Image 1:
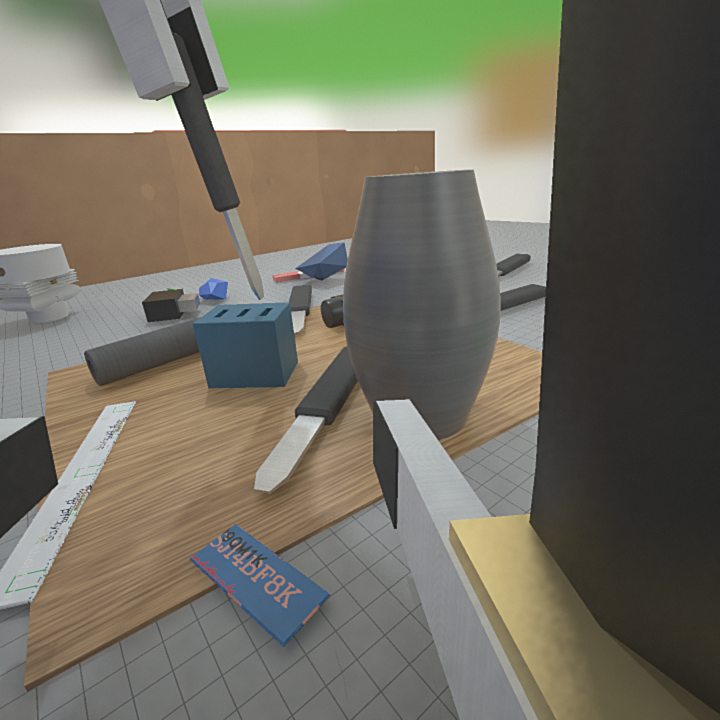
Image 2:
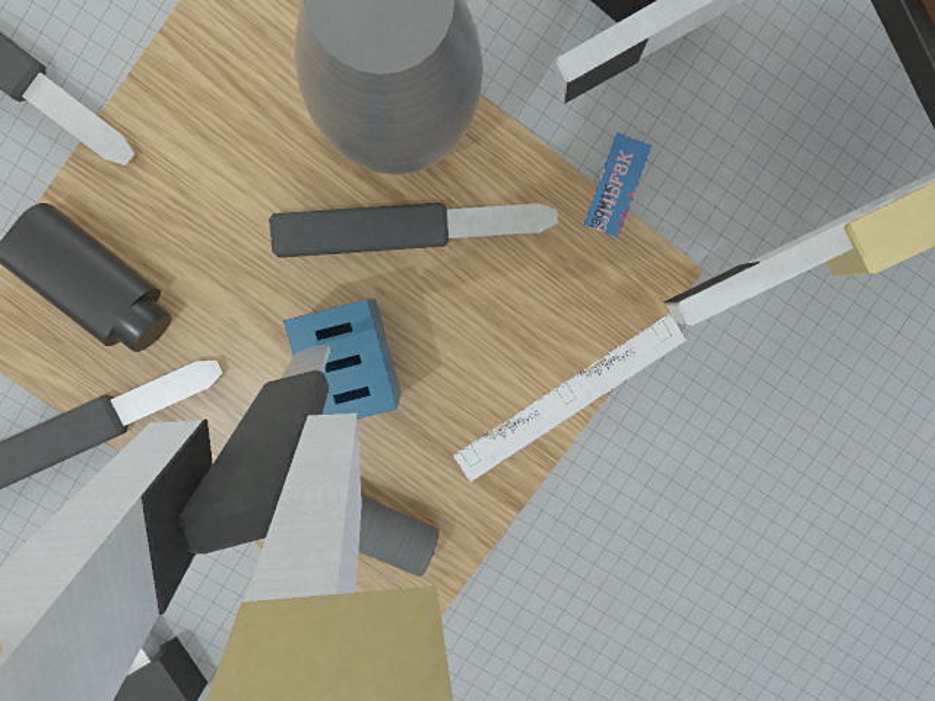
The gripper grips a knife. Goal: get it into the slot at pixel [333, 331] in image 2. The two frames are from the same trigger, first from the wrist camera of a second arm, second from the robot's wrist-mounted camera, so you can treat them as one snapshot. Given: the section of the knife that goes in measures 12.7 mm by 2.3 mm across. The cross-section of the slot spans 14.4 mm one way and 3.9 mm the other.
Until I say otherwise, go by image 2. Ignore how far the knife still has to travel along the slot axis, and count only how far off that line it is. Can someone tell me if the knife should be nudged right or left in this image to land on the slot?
It should be nudged right.

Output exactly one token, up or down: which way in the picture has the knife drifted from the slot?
down

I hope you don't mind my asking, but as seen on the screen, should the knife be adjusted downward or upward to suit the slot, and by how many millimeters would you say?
Upward, 5.9 mm

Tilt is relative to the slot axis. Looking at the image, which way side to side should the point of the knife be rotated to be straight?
Right

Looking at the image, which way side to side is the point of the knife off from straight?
Left

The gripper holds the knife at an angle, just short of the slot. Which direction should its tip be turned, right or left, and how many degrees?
Right, 4 degrees

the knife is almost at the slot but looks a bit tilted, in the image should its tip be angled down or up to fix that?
its tip should be angled down.

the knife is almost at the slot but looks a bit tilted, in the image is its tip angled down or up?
its tip is angled up.

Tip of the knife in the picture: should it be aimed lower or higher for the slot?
lower

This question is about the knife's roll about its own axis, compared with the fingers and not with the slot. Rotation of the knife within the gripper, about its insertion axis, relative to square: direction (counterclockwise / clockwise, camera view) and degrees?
counterclockwise, 12°
